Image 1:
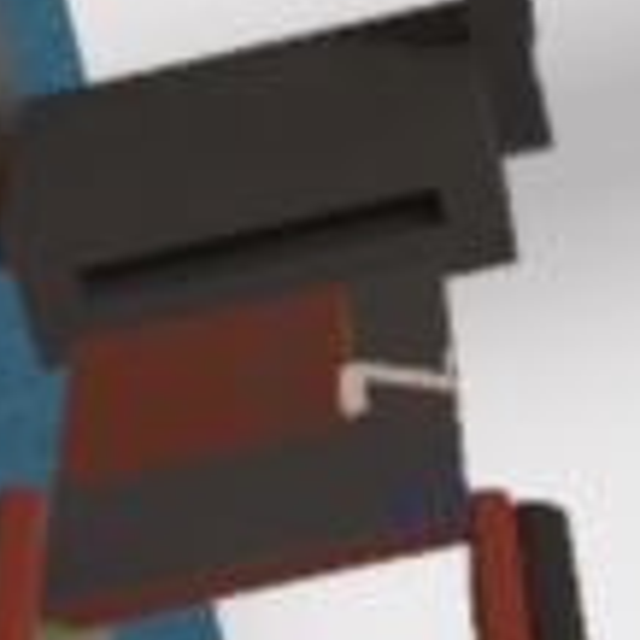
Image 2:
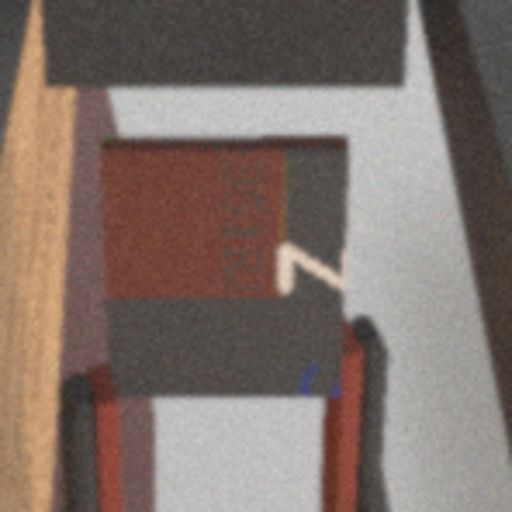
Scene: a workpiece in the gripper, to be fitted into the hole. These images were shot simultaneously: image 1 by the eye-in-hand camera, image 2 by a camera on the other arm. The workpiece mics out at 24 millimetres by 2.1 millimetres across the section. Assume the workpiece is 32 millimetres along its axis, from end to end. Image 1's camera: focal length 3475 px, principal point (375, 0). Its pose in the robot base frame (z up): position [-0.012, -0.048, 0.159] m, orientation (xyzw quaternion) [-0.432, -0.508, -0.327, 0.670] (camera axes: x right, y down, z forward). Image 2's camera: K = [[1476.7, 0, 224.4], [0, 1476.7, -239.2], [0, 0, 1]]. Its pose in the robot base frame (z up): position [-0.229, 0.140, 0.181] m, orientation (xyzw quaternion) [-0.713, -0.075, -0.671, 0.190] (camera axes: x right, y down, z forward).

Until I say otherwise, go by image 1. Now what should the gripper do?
It's lined up and straight, so slide it straight in.
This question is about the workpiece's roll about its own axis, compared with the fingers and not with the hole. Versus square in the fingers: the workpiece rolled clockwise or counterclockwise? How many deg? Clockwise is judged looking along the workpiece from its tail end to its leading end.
14.9° counterclockwise
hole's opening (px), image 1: (260, 246)
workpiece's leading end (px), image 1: (259, 315)
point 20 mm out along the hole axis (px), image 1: (258, 389)
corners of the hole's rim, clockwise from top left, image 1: (72, 269), (438, 186), (447, 223), (83, 306)
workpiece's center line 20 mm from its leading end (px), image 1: (256, 470)
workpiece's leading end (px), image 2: (224, 141)
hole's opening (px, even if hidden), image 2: (224, 53)
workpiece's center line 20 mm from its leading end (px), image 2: (225, 302)
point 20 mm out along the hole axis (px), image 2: (224, 223)
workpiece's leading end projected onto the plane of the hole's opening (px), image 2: (224, 53)
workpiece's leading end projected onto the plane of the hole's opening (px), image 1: (260, 246)
